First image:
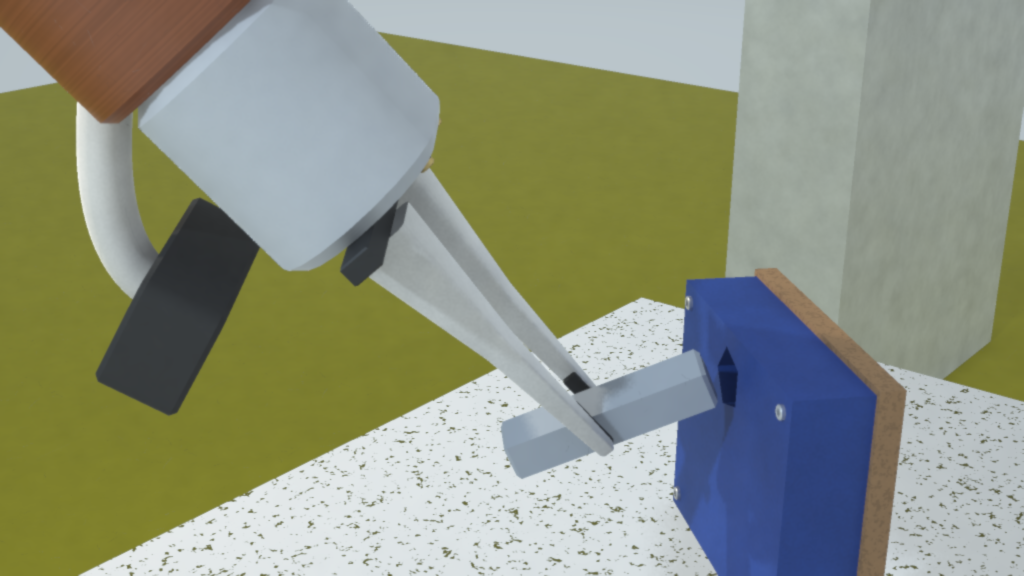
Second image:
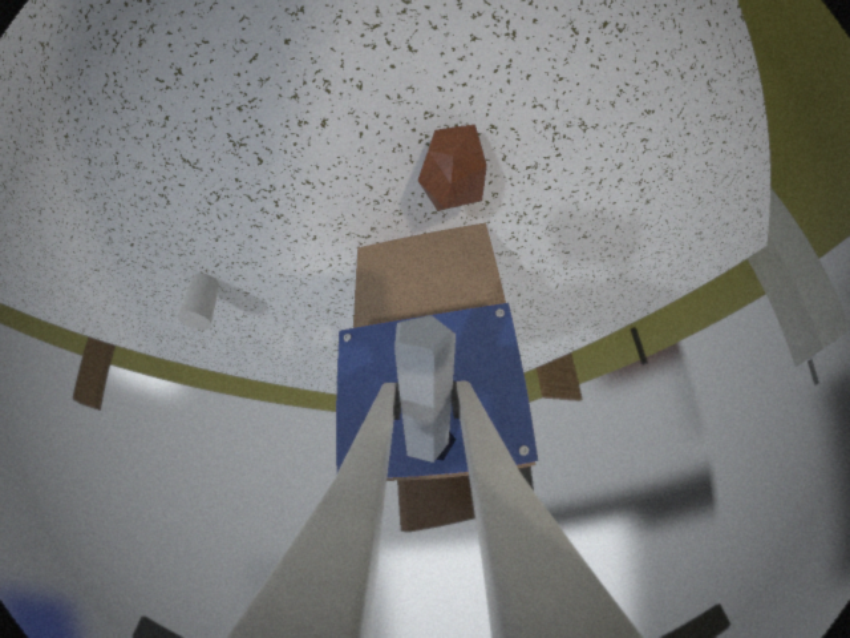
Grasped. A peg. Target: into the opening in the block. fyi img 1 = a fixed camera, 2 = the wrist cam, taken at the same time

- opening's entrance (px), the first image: (727, 378)
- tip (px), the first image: (709, 377)
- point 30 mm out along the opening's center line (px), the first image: (624, 385)
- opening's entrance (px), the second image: (435, 441)
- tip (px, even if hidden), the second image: (425, 445)
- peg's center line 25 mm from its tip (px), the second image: (424, 409)
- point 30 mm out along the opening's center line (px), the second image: (419, 433)
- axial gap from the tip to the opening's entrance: 7 mm
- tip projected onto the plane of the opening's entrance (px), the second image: (428, 446)
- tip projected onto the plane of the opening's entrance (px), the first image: (731, 376)
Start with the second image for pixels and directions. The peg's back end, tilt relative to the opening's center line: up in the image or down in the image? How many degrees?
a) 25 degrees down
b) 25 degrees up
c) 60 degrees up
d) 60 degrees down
b
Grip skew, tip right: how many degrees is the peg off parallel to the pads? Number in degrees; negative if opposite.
0
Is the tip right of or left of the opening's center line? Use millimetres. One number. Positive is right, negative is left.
-3
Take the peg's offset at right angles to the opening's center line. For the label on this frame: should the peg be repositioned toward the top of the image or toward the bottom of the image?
Top
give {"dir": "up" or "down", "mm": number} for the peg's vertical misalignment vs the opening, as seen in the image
{"dir": "down", "mm": 2}
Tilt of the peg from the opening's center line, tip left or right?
left
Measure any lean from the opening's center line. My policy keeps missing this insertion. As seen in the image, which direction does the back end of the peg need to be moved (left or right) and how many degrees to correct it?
Left, 10 degrees
